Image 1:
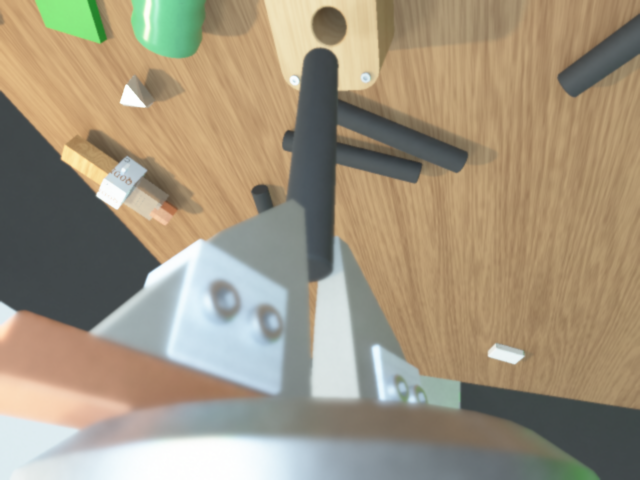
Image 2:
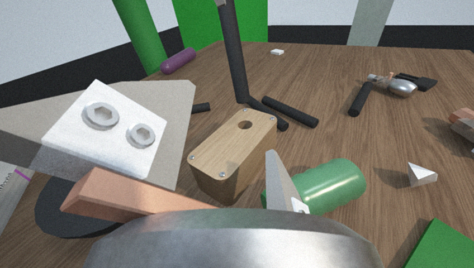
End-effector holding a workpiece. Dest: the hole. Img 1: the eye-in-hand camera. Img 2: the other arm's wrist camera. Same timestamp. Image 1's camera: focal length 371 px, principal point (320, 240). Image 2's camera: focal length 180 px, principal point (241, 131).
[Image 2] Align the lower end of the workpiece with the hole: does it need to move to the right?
No
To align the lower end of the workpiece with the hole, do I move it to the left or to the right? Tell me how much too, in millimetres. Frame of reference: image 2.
0.8 mm left
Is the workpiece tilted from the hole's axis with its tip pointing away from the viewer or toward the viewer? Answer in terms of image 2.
Toward
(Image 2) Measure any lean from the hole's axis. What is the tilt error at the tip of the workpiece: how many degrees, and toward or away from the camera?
14° toward the camera
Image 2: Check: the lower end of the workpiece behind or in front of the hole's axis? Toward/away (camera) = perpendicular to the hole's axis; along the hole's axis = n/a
Behind
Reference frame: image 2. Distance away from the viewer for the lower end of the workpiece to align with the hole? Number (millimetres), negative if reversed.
-4.9
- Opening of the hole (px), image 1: (329, 27)
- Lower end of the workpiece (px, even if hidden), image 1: (320, 63)
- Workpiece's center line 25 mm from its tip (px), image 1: (317, 109)
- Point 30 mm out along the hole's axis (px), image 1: (304, 62)
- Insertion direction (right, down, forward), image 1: [0.28, -0.74, 0.61]
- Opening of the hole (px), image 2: (244, 124)
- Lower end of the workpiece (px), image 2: (243, 101)
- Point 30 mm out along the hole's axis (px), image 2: (242, 95)
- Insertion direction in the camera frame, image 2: [0.09, 0.76, 0.65]
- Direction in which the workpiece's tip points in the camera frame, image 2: [0.18, 0.88, 0.43]
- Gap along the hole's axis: 21.4 mm
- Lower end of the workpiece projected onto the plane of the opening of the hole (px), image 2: (245, 121)
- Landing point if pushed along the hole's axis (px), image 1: (336, 38)
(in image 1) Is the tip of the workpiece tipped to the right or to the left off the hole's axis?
Left
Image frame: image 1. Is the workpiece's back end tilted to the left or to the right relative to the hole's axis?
Right
